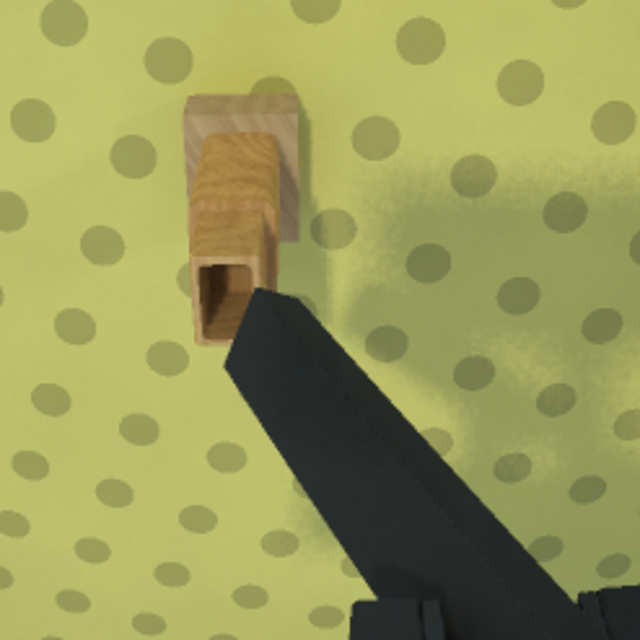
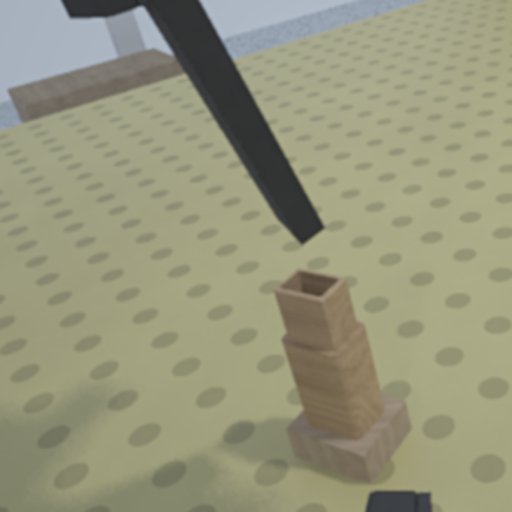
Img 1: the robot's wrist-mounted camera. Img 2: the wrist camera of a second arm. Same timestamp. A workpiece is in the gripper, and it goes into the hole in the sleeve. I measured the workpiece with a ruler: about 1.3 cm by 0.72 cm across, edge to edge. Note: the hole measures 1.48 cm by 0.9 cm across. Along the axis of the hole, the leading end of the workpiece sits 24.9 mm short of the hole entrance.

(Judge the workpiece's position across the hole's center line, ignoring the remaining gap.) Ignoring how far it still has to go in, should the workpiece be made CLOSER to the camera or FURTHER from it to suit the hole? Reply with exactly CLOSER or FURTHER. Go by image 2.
FURTHER

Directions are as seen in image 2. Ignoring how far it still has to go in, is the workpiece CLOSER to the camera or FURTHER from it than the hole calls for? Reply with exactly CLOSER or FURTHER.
CLOSER

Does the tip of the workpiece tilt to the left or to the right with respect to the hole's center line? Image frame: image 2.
Right

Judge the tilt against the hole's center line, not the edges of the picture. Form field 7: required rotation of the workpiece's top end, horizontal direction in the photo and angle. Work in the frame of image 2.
Right, 11°

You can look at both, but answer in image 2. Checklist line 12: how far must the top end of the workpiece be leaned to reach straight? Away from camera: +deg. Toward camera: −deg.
19°

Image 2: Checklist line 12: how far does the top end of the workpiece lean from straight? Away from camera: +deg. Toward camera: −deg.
-19°

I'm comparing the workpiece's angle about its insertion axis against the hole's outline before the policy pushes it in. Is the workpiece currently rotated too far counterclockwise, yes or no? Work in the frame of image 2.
No.
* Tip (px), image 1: (260,332)
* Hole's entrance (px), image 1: (226,303)
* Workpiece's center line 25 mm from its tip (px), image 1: (324,416)
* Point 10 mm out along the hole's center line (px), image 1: (222,335)
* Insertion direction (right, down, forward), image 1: [-0.02, -0.45, 0.89]
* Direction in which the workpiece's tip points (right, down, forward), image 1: [-0.37, -0.33, 0.87]
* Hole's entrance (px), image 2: (309,283)
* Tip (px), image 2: (301,223)
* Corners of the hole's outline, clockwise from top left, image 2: (278,287), (299,270), (340,278), (320,297)
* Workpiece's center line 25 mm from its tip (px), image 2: (260,154)
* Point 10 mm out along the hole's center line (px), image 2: (301,253)
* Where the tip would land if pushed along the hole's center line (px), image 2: (323,304)
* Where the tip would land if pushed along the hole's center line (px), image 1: (265,250)
